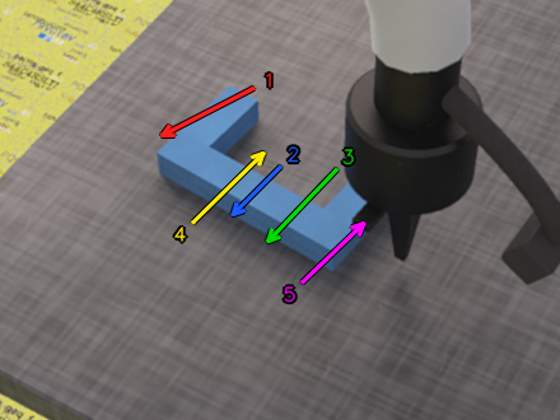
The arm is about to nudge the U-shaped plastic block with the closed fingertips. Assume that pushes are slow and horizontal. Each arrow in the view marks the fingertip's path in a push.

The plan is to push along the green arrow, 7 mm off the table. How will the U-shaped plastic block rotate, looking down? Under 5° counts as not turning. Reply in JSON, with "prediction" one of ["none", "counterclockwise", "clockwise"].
{"prediction": "clockwise"}
